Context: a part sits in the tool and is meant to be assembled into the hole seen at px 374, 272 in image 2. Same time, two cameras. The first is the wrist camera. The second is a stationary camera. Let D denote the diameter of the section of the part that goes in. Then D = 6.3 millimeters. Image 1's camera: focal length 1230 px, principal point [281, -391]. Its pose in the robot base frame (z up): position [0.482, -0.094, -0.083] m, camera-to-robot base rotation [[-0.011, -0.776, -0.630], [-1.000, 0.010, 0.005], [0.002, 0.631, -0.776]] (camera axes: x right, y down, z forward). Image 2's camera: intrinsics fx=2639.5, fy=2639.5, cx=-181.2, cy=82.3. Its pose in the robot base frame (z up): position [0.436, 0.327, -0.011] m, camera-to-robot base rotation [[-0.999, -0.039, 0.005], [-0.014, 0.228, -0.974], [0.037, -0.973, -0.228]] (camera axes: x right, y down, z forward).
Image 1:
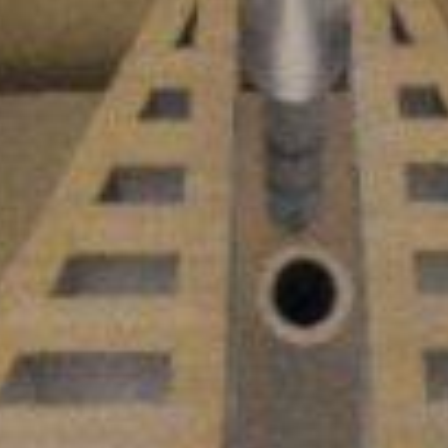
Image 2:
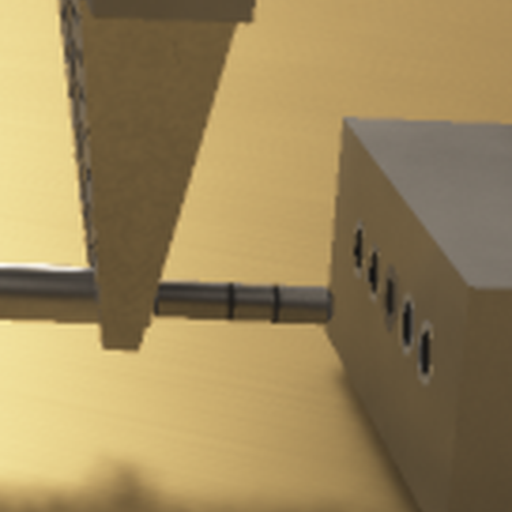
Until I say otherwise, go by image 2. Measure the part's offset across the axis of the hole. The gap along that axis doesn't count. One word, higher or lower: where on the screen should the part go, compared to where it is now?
higher
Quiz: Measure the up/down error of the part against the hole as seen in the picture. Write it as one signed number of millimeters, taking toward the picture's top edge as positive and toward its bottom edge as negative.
-6 mm
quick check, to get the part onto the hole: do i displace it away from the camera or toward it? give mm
toward the camera, 1 mm
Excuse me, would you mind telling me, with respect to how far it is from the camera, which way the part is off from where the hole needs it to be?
Too far from the camera
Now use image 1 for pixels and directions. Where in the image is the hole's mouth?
[303, 292]
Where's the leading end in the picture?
[293, 206]
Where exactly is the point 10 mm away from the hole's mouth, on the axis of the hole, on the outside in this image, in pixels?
[303, 250]
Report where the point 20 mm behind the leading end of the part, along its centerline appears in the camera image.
[293, 108]
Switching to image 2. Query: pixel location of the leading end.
[330, 306]
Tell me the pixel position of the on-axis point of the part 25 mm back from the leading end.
[180, 299]
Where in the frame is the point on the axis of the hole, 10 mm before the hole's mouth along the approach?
[314, 270]
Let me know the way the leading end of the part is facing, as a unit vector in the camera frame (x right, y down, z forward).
[1.00, 0.04, -0.01]
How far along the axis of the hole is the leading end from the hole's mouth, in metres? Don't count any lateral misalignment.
0.007 m
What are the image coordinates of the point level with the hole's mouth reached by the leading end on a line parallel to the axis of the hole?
[372, 307]
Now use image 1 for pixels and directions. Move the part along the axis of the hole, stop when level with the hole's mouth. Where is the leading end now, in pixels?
[294, 236]
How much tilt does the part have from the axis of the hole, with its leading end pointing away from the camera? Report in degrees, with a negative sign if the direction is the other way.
0
